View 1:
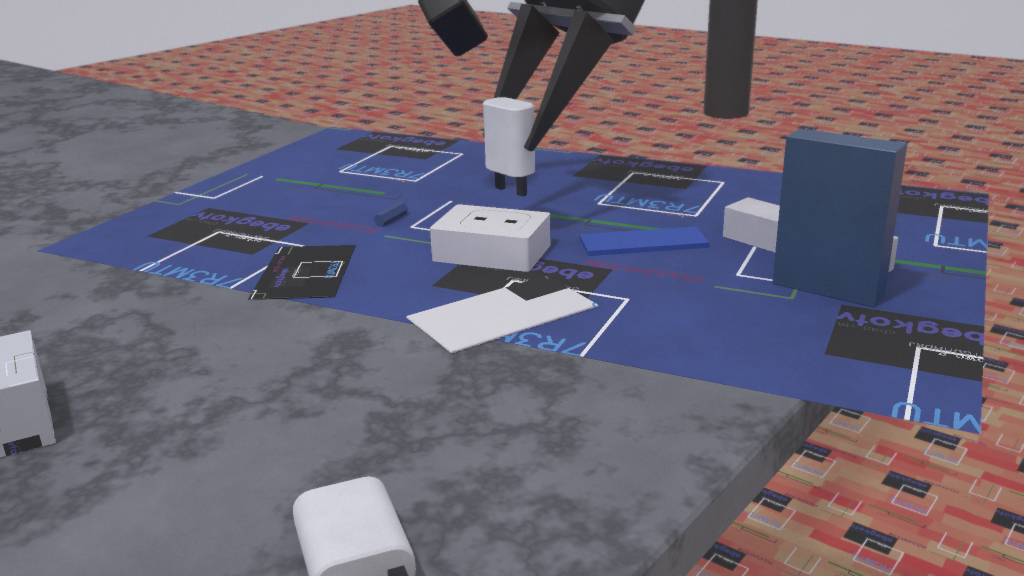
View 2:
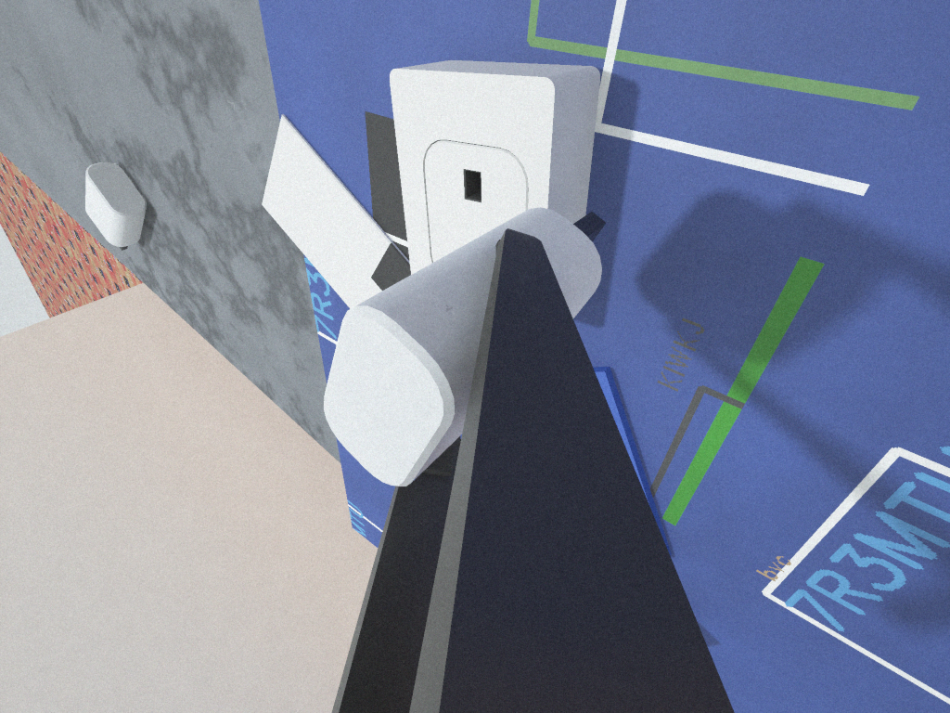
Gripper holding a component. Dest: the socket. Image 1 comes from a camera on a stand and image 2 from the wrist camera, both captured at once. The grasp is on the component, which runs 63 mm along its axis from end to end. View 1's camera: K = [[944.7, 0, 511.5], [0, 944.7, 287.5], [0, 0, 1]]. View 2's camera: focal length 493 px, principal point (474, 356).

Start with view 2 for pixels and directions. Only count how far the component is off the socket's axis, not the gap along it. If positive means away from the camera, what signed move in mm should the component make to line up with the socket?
+27 mm

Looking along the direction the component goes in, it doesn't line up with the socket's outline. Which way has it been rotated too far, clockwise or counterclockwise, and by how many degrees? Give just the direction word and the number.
clockwise 27.6

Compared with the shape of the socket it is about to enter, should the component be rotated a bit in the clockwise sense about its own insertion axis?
No

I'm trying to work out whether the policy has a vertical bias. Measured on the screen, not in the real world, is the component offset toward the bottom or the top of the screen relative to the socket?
Bottom
